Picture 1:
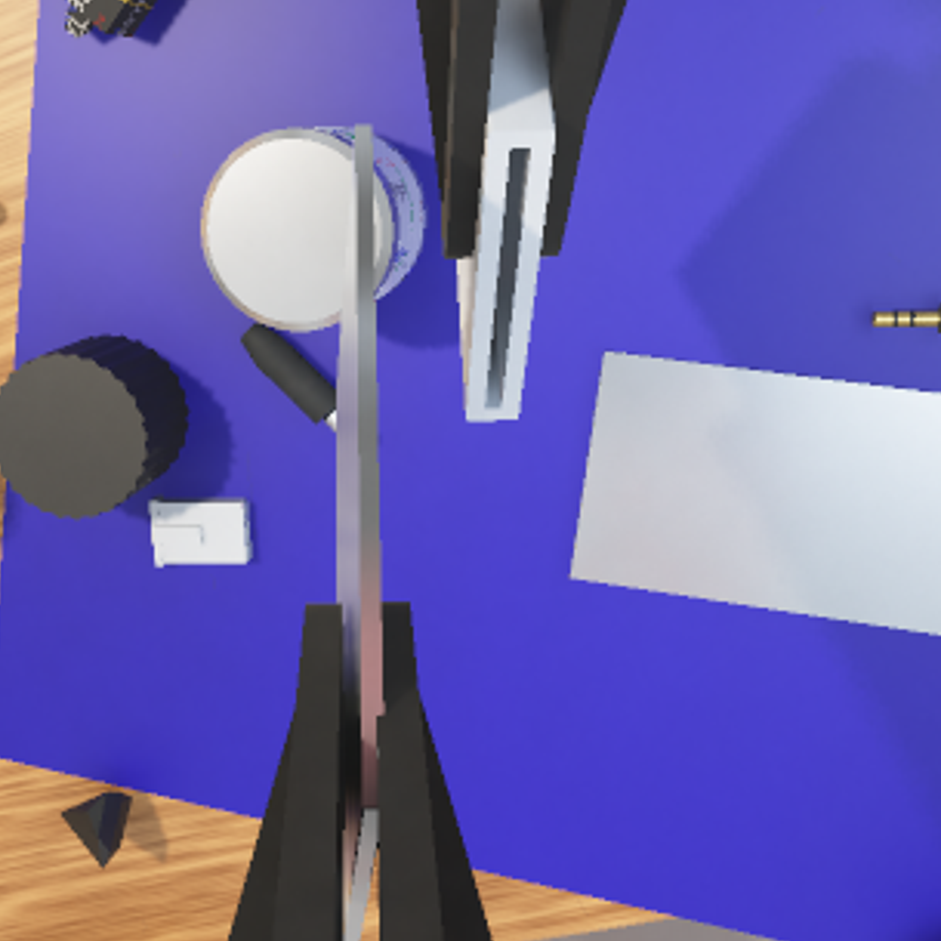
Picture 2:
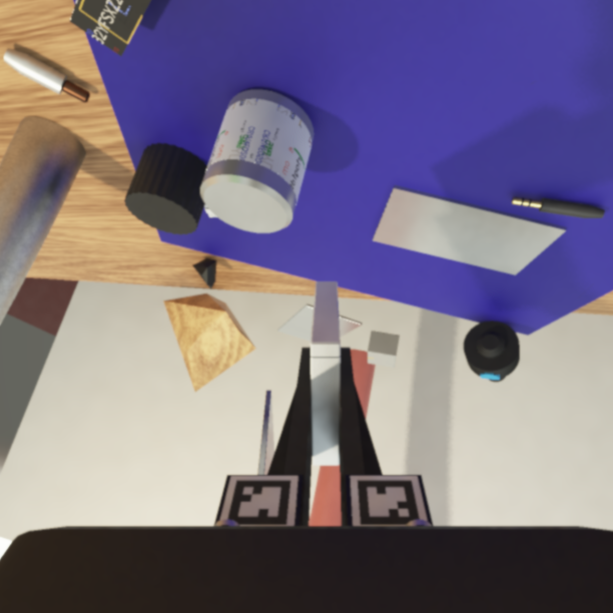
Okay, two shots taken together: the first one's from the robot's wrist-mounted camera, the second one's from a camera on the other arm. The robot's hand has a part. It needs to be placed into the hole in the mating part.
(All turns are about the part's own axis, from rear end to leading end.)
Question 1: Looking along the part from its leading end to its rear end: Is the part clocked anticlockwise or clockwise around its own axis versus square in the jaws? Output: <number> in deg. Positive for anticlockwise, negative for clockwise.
+4.0
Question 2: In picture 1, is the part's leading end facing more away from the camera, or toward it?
away
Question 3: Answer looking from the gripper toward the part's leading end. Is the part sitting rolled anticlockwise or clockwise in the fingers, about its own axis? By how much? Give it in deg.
clockwise, 4.0°
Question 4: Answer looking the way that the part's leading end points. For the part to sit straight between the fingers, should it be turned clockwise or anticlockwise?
anticlockwise
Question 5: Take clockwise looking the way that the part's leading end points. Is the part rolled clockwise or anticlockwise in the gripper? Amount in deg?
clockwise, 4.0°
